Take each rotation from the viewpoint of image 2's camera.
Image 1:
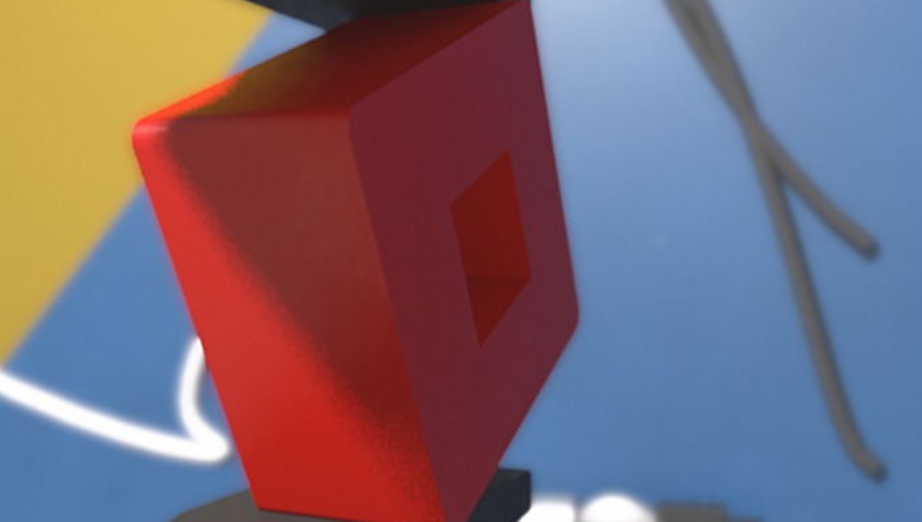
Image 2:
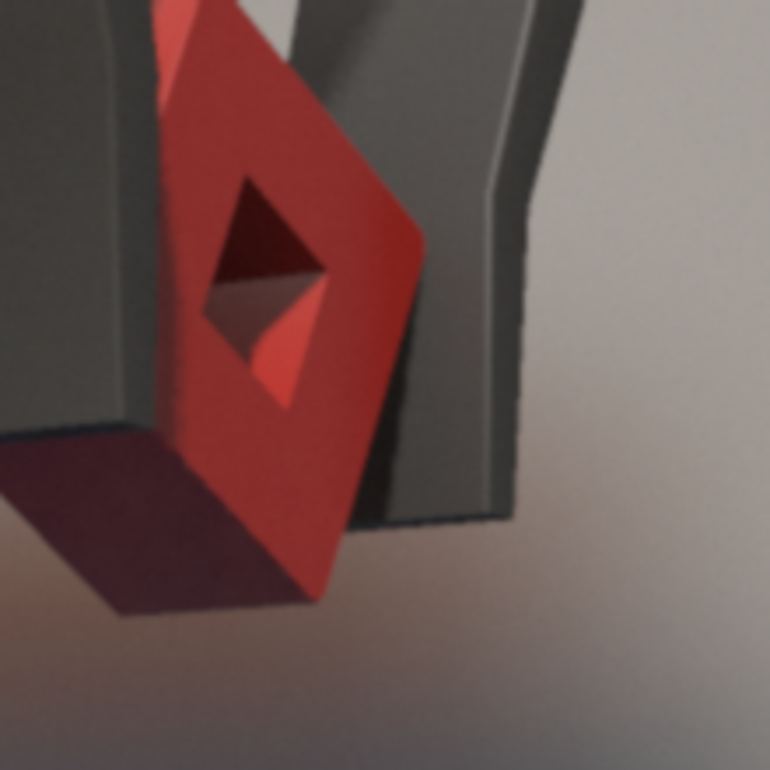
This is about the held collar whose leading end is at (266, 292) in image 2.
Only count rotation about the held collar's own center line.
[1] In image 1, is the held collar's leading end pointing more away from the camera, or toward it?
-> away
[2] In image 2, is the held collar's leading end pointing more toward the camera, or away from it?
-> toward
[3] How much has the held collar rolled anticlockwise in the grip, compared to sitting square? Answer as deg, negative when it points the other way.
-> -25
